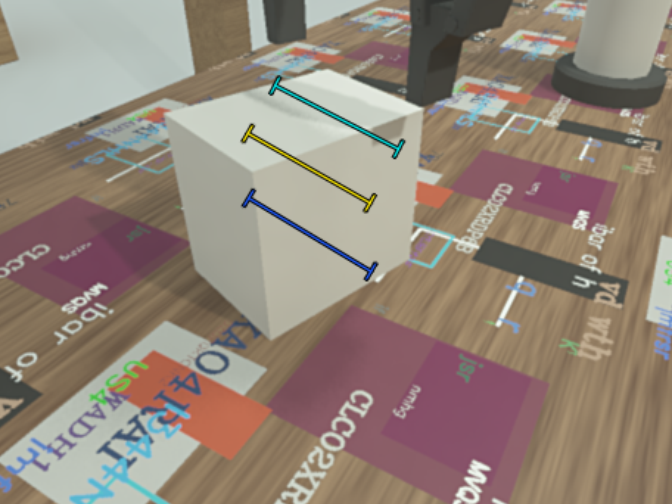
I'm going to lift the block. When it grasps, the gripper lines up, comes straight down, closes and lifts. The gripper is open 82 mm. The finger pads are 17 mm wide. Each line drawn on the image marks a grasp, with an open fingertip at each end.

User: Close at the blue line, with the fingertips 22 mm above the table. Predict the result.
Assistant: It's held firmly, and lifts cleanly.
